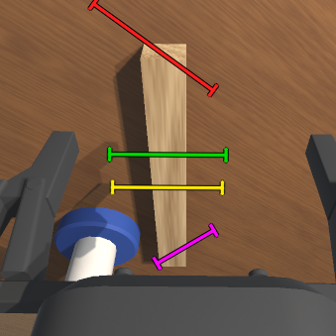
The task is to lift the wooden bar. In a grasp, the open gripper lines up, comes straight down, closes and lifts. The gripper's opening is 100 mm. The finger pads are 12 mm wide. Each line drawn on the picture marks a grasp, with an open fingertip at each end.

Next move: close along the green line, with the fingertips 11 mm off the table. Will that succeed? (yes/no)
yes
